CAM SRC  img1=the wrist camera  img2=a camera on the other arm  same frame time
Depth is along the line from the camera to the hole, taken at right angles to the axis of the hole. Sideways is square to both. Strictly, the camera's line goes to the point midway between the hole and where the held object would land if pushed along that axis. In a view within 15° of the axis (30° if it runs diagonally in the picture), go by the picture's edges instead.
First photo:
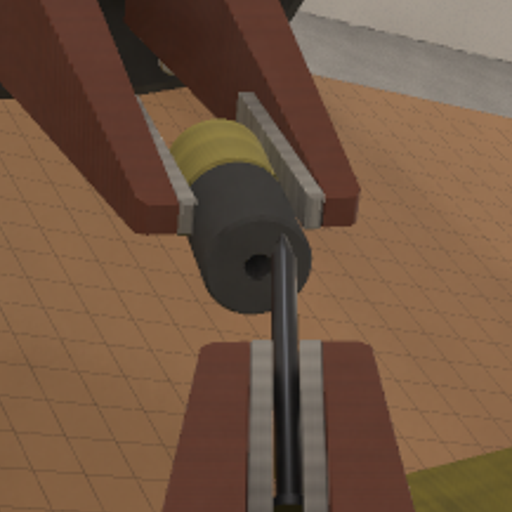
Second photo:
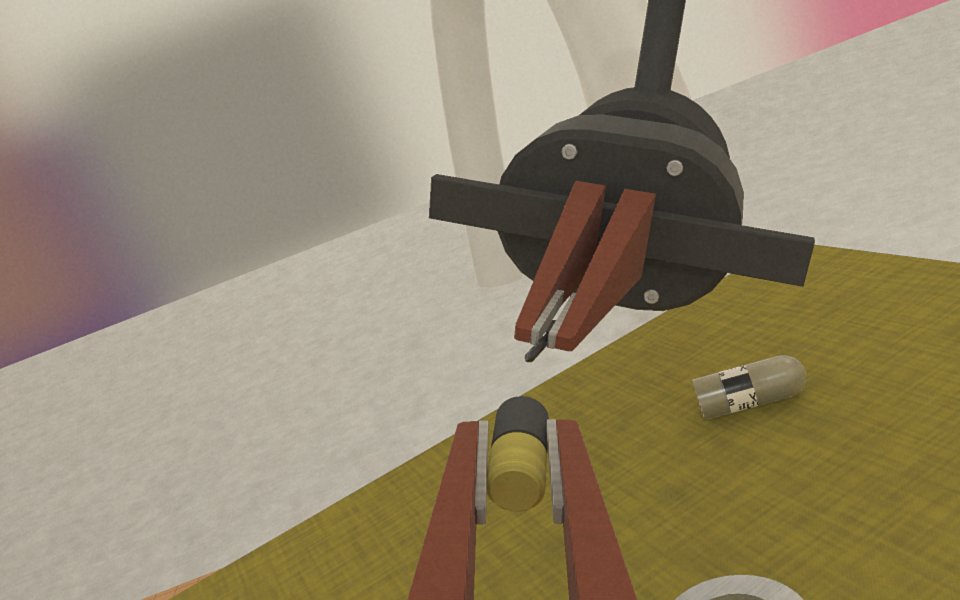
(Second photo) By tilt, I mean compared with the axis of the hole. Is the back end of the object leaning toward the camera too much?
No
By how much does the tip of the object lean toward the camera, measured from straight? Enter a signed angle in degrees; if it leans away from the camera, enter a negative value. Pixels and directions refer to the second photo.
14°
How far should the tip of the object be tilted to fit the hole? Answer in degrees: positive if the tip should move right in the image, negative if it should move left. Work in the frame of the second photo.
+11°
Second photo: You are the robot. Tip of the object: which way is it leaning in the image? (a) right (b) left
b
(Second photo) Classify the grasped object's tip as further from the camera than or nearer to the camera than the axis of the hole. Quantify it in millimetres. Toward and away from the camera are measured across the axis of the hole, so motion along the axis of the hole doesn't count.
nearer, 8 mm
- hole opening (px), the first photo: (258,267)
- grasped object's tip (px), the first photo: (282,234)
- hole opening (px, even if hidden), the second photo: (522,417)
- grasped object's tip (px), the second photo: (526,361)
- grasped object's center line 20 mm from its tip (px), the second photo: (545,341)
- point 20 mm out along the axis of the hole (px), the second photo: (527,369)
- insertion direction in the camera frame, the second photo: [-0.10, 0.43, -0.90]
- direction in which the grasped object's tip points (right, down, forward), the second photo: [-0.27, 0.17, -0.95]
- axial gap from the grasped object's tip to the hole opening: 9 mm
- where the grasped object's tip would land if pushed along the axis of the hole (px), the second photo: (523,383)
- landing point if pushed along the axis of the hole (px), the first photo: (262,190)
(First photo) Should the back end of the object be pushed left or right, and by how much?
Right, 15°
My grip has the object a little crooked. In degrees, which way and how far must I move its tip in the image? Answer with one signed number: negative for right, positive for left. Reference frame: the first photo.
15°
